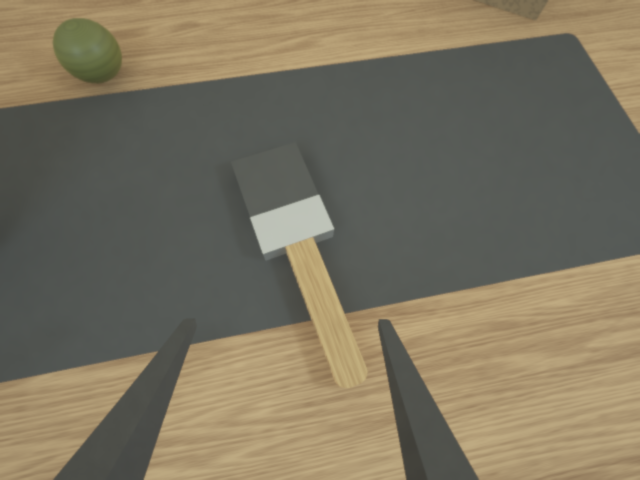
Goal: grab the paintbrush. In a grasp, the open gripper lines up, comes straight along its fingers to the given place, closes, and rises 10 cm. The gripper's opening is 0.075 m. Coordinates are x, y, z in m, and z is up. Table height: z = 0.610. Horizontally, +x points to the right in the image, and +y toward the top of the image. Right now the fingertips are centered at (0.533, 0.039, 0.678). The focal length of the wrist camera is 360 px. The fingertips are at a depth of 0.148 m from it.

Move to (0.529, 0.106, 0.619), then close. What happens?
It's held firmly, and lifts cleanly.
